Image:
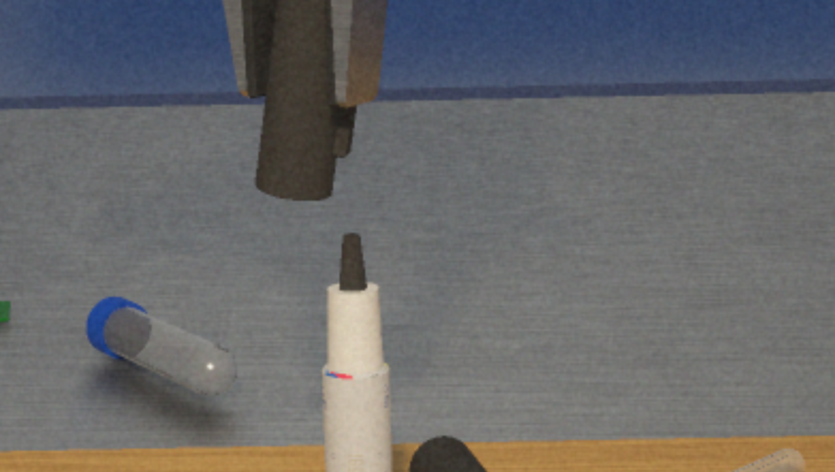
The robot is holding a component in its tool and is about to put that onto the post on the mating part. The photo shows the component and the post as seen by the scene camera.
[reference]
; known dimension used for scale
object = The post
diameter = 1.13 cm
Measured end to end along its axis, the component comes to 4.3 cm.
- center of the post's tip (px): (351, 235)
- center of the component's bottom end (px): (293, 189)
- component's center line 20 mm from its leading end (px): (306, 90)
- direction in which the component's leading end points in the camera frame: [-0.12, 0.91, 0.39]
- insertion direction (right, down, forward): [0.04, 0.94, 0.34]
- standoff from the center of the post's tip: 9 mm
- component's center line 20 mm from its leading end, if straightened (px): (289, 88)
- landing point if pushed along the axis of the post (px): (295, 233)
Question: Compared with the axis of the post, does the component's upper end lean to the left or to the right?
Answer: right
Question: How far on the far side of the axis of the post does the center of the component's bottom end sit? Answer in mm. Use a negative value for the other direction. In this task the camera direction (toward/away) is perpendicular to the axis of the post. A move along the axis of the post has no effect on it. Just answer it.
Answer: +3
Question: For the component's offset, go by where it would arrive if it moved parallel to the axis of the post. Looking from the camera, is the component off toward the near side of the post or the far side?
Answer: Far side
